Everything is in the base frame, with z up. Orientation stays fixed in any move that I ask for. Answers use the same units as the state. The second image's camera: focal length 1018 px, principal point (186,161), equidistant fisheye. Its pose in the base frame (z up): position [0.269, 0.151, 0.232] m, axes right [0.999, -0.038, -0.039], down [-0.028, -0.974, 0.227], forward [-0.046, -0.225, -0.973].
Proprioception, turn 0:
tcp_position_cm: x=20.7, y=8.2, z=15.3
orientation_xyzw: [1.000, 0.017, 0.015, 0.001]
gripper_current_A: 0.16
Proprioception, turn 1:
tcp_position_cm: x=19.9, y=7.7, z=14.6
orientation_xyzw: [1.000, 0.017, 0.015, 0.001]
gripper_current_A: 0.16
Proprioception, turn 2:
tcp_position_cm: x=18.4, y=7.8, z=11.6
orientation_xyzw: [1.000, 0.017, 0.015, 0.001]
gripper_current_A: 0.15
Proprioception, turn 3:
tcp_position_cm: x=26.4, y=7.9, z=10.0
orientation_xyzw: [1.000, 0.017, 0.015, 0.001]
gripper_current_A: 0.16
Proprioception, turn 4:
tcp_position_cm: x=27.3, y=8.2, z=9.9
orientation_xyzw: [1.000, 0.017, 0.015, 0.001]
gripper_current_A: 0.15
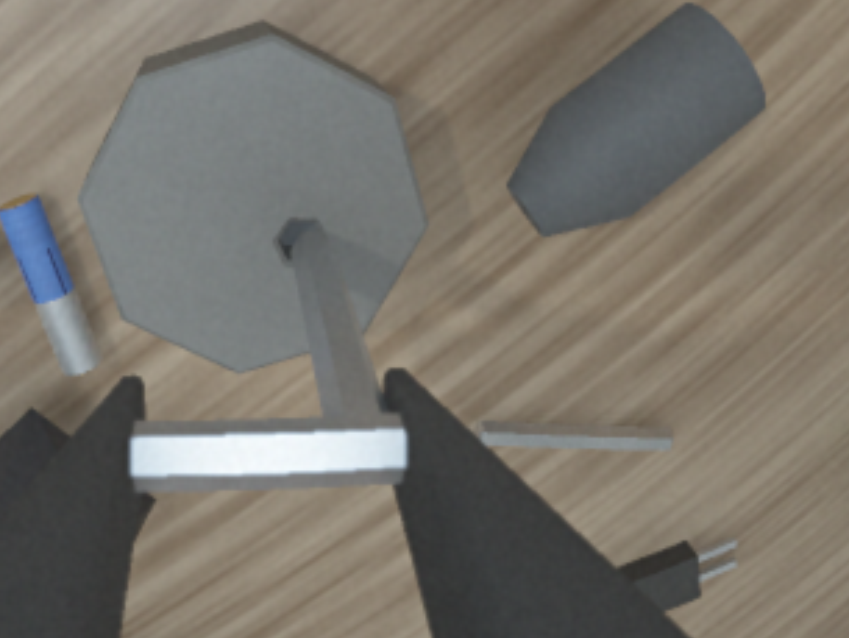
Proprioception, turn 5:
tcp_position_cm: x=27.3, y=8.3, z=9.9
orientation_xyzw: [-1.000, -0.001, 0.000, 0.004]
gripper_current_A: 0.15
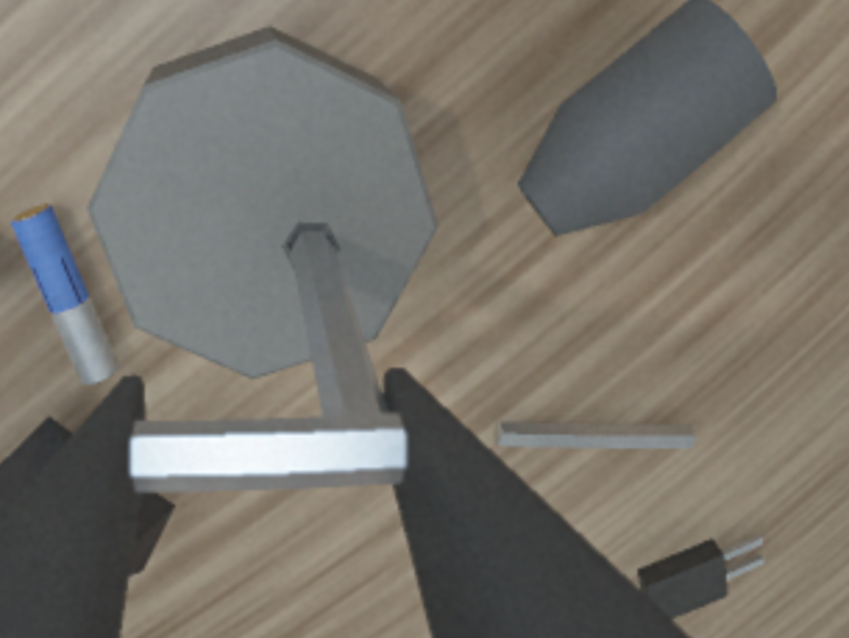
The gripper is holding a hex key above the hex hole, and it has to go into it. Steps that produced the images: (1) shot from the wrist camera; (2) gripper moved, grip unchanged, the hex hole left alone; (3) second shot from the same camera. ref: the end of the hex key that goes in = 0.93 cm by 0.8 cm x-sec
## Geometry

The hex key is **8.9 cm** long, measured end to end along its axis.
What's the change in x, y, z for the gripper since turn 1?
x=7.4, y=0.6, z=-4.7

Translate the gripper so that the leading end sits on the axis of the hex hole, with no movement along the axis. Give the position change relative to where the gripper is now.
x=0.0, y=0.0, z=0.0

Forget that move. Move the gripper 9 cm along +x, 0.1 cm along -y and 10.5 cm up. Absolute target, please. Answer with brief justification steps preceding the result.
Now at x=27.3, y=8.3, z=9.9
Move by x=9.0, y=-0.1, z=10.5
x: 27.3 + 9.0 = 36.3
y: 8.3 - 0.1 = 8.2
z: 9.9 + 10.5 = 20.4
Answer: x=36.3, y=8.2, z=20.4

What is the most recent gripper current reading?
0.15 A
